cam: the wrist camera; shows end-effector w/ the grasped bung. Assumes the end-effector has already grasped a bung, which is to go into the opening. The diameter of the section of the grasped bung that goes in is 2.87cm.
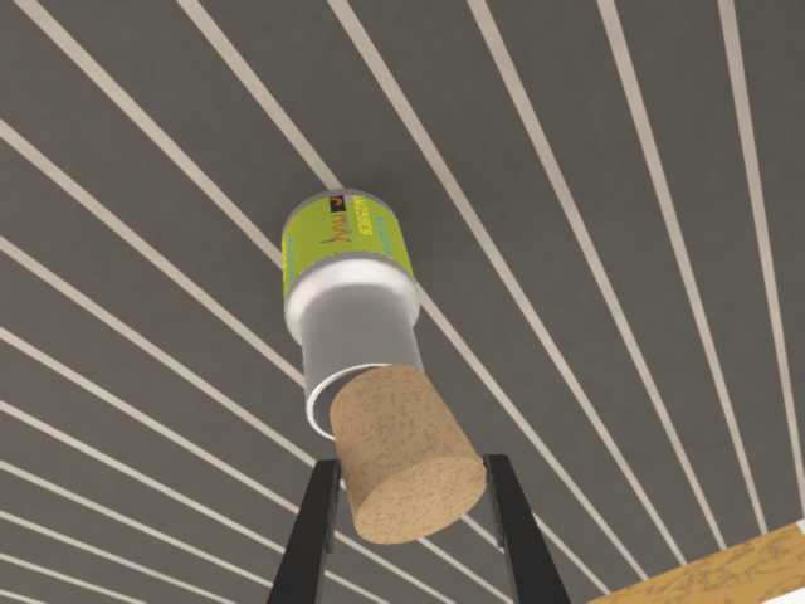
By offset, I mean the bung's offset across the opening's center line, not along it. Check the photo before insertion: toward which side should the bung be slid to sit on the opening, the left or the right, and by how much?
The left, 3.1 mm

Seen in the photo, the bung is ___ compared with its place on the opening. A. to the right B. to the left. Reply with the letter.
A

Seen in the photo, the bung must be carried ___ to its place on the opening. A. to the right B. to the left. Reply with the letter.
B

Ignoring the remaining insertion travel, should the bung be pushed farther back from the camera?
Yes.

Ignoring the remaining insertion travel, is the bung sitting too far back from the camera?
No.

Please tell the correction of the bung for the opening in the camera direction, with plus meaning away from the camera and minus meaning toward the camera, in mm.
+4.0 mm

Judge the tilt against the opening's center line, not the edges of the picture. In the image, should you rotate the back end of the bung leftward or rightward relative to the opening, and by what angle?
Leftward, 10.1°

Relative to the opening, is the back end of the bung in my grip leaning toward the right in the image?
Yes
